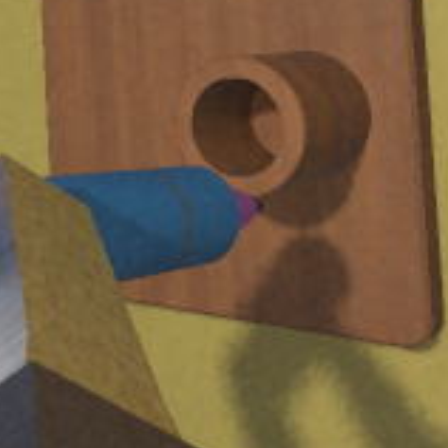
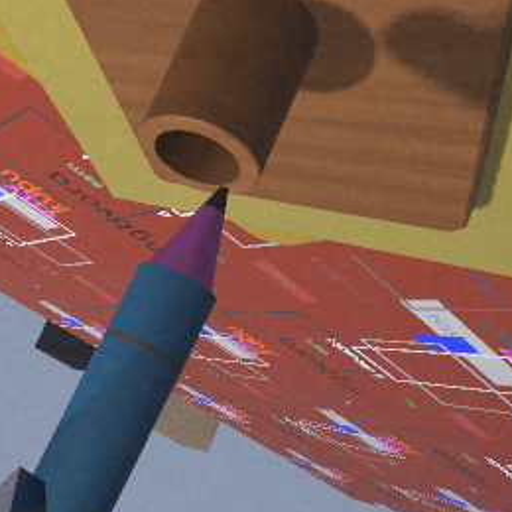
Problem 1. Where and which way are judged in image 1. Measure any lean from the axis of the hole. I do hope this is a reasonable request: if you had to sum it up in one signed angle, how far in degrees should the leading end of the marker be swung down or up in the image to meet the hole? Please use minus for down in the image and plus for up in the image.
+4.9°
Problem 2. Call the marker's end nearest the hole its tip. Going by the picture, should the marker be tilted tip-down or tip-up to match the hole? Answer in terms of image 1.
tip-up
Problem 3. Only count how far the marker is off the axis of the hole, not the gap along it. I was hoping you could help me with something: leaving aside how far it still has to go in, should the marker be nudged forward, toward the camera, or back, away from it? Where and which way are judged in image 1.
back
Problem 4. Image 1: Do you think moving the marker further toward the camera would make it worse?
Yes
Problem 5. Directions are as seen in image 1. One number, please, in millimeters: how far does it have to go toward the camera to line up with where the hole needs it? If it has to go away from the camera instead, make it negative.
-5.4 mm
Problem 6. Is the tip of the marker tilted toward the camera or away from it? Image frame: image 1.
toward
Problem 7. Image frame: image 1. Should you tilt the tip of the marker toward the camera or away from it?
away
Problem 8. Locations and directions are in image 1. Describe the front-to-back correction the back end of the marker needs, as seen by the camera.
Leaning toward the camera
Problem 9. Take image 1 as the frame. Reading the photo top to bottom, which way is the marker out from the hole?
Toward the bottom
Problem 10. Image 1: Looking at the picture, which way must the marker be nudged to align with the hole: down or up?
Up
